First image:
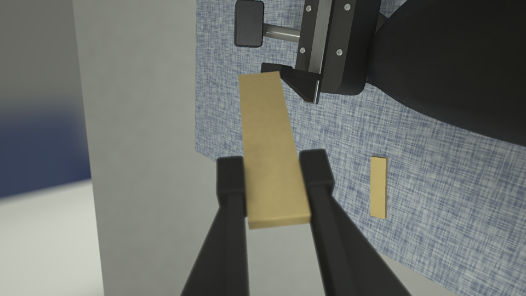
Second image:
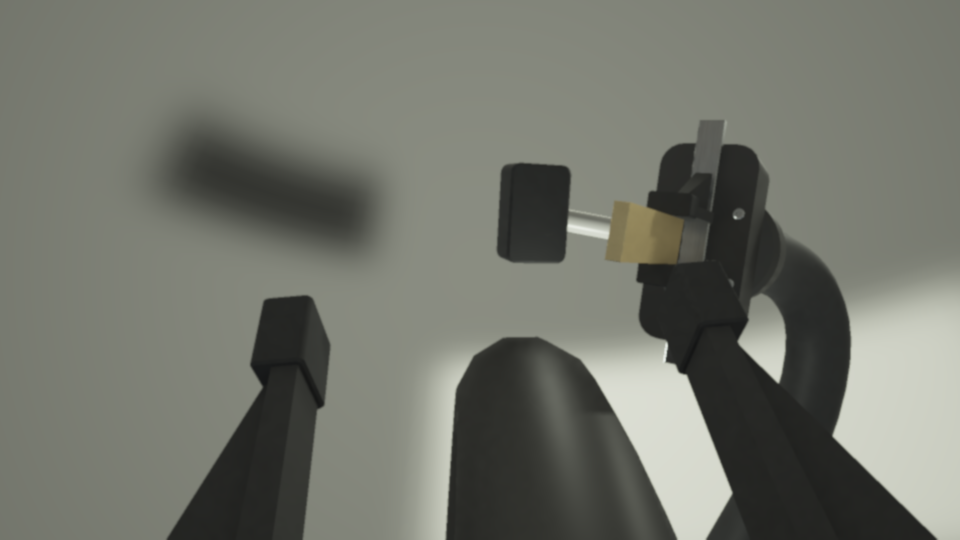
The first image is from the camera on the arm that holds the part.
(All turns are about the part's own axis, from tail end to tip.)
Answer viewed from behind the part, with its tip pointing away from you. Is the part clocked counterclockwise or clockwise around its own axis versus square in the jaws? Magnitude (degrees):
1° counterclockwise
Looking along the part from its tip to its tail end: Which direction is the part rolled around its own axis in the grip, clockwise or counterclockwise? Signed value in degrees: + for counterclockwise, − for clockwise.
-1
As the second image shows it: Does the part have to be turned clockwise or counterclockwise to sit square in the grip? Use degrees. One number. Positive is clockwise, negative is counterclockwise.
-1
